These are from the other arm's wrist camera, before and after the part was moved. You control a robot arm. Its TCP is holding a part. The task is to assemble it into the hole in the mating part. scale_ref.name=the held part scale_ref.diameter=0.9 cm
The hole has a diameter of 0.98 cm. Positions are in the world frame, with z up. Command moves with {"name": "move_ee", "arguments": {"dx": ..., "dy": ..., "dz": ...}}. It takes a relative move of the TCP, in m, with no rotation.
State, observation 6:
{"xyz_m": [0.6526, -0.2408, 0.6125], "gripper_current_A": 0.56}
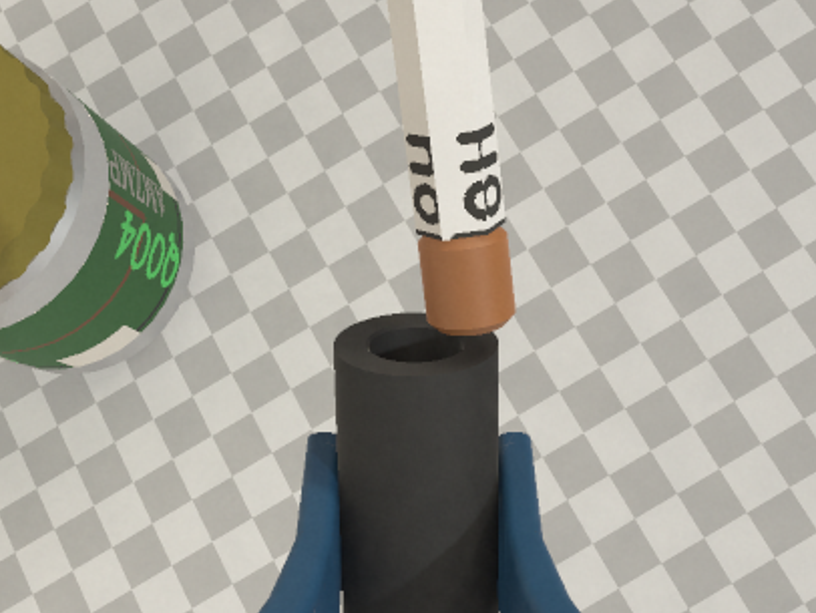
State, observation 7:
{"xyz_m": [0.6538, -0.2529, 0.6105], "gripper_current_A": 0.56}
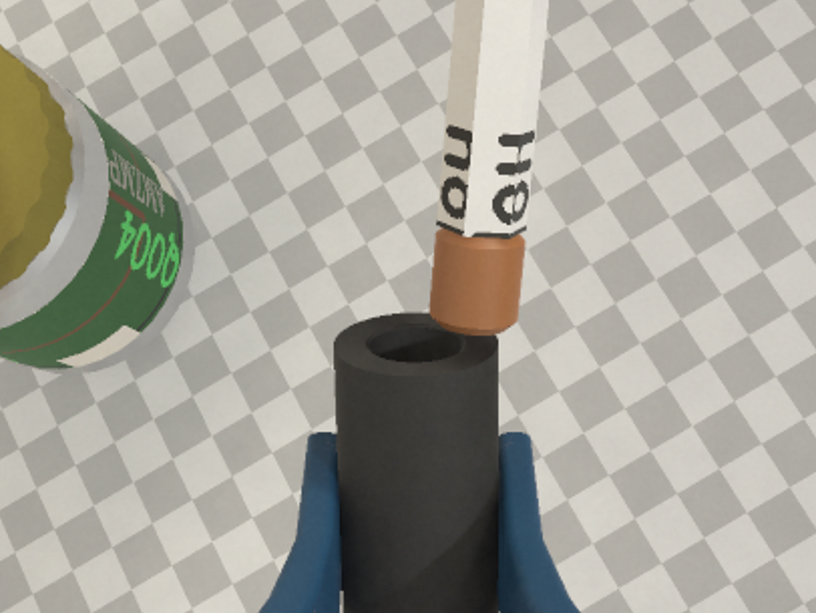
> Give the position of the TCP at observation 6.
[0.6526, -0.2408, 0.6125]

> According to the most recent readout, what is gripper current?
0.56 A
